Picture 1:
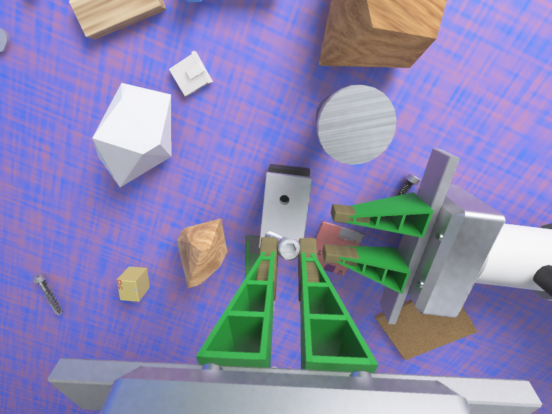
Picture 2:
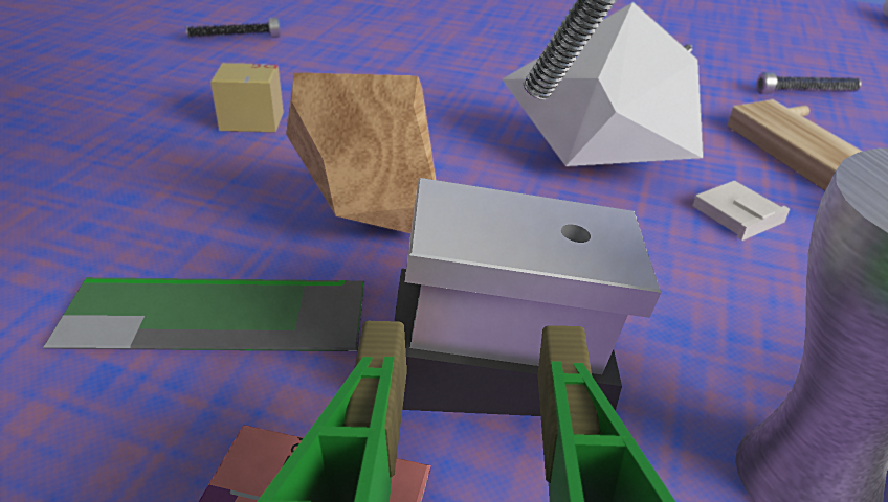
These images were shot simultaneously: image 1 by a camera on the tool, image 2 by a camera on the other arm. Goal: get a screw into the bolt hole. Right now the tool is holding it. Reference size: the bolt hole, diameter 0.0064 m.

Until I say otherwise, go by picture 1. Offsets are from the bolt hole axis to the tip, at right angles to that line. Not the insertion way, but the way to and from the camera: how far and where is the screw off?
15.0 mm too far from the camera

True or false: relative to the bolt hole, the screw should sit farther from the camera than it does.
False

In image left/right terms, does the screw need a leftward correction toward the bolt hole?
No

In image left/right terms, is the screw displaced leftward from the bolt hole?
Yes

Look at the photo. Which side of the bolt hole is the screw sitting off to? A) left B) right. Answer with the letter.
A

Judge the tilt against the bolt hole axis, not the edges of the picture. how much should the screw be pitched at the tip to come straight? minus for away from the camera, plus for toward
+16°

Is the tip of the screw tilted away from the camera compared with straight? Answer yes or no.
yes

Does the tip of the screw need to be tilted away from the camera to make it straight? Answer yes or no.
no

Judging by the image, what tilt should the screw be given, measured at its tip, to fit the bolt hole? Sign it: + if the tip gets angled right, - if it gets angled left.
13°

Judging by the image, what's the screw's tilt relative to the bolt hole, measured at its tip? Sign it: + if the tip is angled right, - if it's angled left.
-13°

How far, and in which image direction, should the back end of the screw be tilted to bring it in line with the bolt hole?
13° to the left
